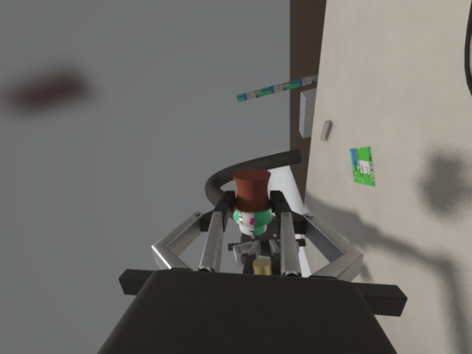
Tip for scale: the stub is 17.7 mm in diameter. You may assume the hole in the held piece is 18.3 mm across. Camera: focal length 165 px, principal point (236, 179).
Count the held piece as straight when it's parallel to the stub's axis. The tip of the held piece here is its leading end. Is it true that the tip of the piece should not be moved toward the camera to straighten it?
No

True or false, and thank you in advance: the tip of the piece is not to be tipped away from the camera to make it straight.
True

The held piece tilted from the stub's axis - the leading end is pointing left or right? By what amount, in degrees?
Left, 5.5°

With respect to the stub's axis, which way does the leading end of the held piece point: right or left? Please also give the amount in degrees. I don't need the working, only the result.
Left, 5.5°

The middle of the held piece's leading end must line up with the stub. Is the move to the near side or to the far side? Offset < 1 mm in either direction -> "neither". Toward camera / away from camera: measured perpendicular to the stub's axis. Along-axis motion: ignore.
Near side

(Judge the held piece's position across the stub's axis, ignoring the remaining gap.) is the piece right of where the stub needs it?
no

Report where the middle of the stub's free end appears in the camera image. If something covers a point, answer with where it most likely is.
(261, 262)

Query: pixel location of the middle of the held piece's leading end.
(253, 226)

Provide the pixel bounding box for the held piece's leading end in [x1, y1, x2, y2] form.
[239, 219, 266, 235]

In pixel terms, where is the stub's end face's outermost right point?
(270, 261)

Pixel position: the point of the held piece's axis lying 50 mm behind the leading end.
(251, 179)

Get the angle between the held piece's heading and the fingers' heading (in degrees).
90.0°

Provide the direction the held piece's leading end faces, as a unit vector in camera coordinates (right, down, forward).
[0.06, 0.94, 0.33]

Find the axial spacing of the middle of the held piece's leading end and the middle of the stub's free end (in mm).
34.3 mm

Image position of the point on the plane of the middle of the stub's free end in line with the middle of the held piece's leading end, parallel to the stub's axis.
(257, 261)

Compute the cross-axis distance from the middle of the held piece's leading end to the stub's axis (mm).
4.8 mm
